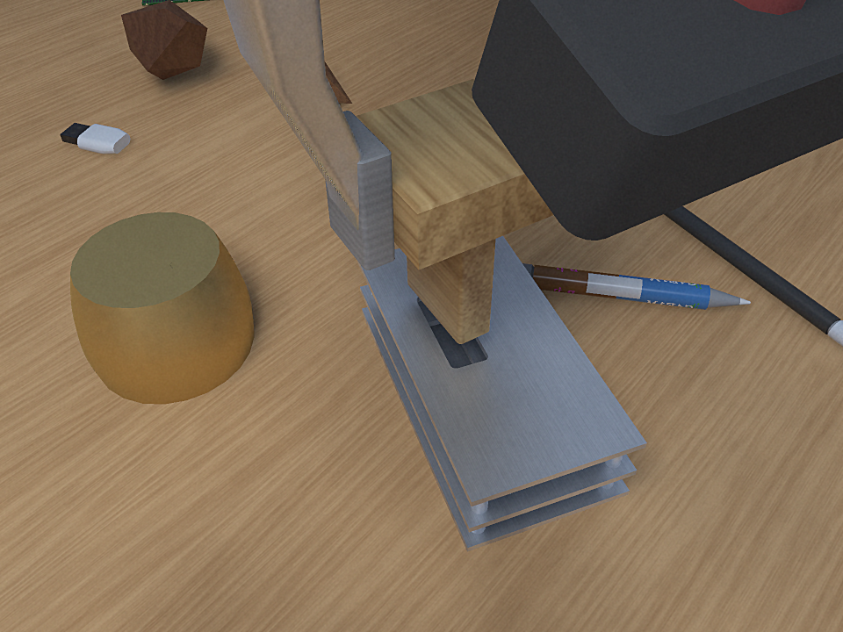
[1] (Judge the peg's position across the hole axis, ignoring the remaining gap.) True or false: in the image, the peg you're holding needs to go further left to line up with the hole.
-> False
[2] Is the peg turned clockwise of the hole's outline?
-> No.
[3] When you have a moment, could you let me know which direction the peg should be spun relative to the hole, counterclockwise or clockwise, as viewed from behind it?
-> Clockwise
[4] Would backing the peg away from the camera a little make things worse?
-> Yes
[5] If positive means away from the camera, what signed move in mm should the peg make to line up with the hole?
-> -3.5 mm
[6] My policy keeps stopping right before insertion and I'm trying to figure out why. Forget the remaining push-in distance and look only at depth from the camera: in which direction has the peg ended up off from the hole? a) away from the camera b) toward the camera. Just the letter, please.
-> a
